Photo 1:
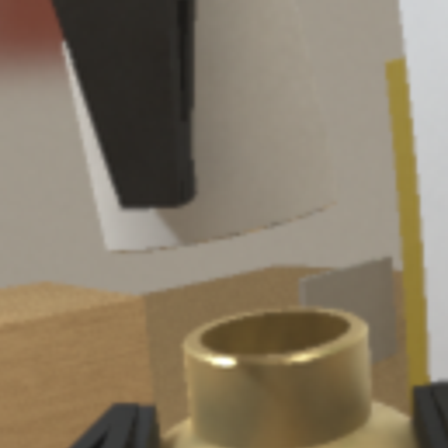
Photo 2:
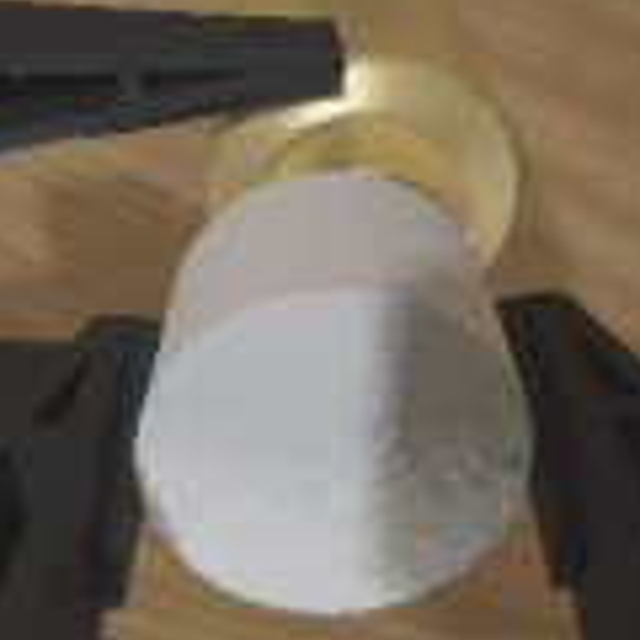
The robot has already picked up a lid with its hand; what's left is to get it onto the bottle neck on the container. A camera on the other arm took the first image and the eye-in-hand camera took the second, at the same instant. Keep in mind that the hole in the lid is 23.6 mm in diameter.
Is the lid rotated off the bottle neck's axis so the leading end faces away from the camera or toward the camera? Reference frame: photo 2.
Away

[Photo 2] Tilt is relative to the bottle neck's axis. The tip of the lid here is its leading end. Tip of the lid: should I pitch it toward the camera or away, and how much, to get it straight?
Toward, 7°

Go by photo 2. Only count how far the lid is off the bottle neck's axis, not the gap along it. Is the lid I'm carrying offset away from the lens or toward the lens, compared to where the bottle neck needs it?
It's offset toward the lens.

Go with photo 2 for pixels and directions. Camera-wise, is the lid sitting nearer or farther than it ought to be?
nearer
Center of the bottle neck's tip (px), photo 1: (274, 331)
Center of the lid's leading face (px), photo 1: (223, 223)
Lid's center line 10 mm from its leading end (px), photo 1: (204, 136)
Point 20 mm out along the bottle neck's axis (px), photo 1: (258, 163)
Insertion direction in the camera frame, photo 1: [0.11, 0.99, -0.03]
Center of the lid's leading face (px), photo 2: (330, 316)
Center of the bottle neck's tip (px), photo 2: (369, 270)
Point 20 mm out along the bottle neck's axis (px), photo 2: (381, 392)
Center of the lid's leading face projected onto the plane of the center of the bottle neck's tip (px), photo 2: (327, 238)
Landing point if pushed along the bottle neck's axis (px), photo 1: (234, 342)
